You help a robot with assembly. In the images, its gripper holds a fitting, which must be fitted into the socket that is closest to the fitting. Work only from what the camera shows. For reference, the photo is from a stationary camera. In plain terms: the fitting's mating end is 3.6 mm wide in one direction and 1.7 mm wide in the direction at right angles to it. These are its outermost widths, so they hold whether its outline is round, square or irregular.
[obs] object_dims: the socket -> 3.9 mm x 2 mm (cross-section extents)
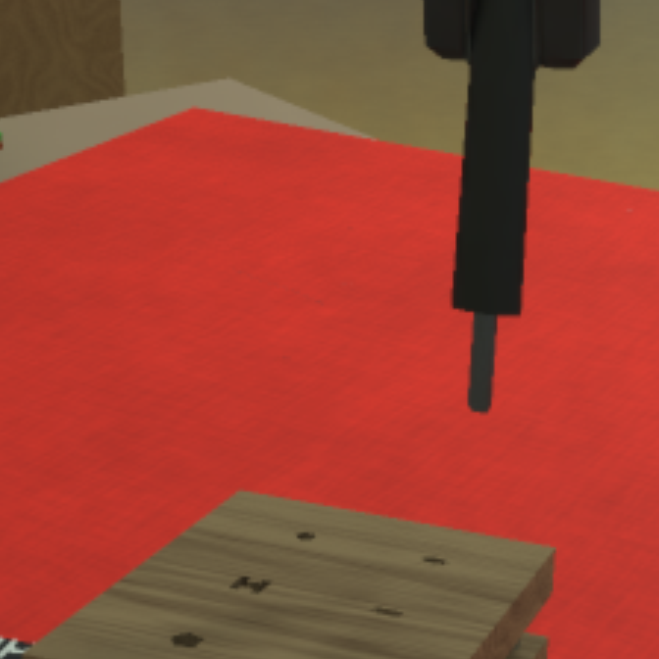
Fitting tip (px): (478, 411)
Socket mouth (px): (434, 560)
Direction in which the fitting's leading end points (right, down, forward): [-0.06, 0.98, 0.21]
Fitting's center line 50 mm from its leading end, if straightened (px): (501, 61)
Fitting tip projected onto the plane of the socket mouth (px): (469, 560)

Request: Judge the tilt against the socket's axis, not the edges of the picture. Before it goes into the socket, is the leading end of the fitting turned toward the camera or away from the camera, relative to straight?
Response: toward

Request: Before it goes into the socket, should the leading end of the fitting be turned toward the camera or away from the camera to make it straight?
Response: away

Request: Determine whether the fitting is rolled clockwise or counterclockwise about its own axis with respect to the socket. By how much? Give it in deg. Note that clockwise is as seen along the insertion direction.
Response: Can't tell exactly from this view: probably between 43 deg clockwise and 11 deg counterclockwise. I'd look again from closer, or from another side.

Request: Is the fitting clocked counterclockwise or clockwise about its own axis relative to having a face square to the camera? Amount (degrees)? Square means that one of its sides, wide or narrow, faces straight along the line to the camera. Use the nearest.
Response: Can't tell exactly from this view: somewhere between 30 deg clockwise and 24 deg counterclockwise. I'd look again from closer, or from another side.

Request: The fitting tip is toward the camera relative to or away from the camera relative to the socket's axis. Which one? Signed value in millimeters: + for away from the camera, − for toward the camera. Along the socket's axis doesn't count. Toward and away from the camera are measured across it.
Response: 1.1

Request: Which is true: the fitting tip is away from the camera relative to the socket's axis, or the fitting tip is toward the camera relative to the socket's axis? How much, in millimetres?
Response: Away, 1.1 mm

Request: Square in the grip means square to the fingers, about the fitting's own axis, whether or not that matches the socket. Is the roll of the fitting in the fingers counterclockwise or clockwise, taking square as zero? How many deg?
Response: Can't tell exactly from this view: probably between 25 deg clockwise and 29 deg counterclockwise. A closer look or another angle would help.
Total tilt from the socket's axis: 3 deg
